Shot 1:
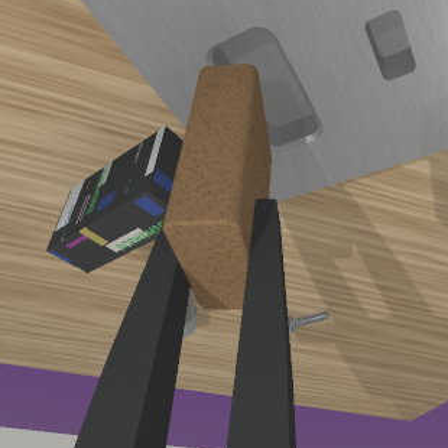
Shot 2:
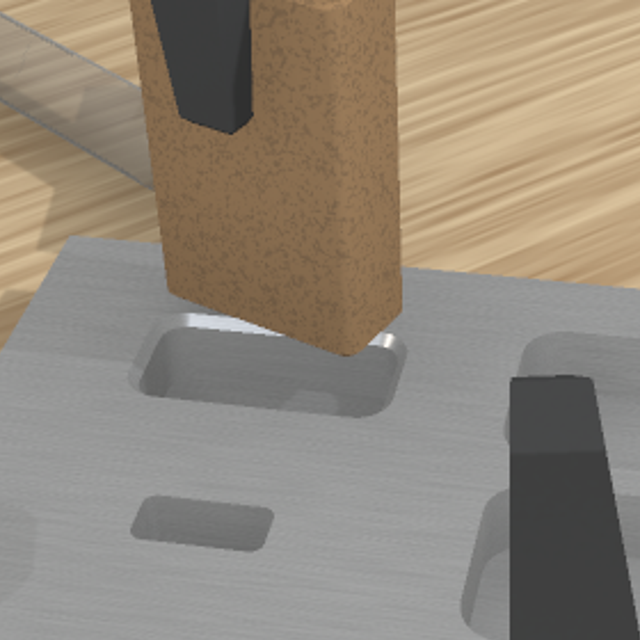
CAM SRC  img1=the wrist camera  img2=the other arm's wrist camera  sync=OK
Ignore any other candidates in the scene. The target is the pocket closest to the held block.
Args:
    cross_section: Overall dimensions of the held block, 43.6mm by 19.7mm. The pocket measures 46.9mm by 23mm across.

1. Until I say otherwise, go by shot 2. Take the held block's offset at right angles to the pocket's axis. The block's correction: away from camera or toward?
Toward the camera.
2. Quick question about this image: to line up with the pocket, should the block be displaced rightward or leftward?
It should be displaced leftward.
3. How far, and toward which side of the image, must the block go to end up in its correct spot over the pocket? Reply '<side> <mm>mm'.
left 4.0mm
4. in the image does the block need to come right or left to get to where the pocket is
left
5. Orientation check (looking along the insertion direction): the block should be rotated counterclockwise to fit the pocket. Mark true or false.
True
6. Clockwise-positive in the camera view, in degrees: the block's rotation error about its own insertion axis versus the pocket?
21°
